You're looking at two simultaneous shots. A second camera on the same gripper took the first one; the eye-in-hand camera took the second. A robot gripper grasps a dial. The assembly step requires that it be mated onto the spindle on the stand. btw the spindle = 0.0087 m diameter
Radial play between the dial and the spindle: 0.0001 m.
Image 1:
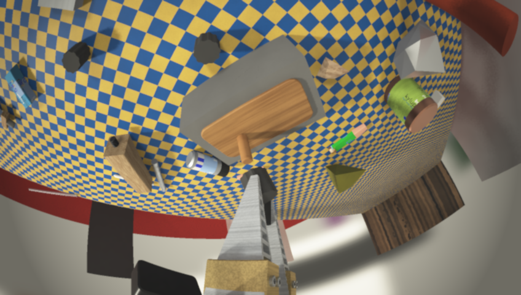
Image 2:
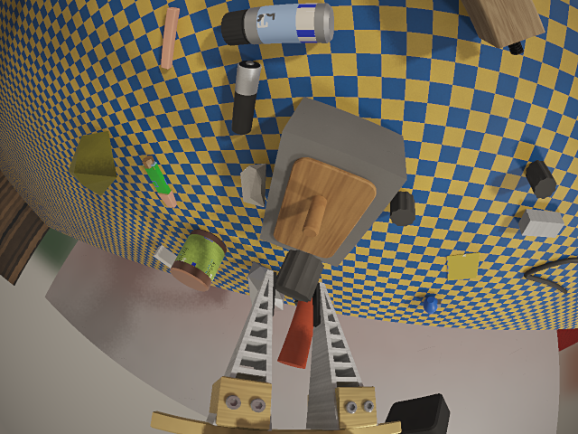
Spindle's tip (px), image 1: (247, 161)
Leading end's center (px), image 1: (253, 175)
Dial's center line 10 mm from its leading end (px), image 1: (259, 187)
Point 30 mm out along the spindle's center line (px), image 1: (256, 198)
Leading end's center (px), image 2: (305, 259)
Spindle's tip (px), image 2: (309, 233)
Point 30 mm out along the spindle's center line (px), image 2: (294, 284)
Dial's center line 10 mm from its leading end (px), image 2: (298, 277)
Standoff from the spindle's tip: 14.0 mm
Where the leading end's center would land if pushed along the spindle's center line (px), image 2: (312, 237)
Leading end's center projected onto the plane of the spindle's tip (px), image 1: (249, 159)
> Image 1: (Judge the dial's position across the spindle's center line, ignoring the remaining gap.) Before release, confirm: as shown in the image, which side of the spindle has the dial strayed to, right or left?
Right
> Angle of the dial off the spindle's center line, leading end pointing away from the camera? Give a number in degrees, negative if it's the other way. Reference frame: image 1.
0.1
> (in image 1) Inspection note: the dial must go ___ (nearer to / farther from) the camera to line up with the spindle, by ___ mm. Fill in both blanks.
Farther from, 3.1 mm
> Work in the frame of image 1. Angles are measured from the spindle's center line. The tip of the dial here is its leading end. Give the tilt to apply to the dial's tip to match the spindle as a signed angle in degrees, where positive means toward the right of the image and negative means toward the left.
+10.7°
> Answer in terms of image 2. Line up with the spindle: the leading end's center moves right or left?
Left
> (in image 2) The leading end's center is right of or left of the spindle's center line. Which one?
Right
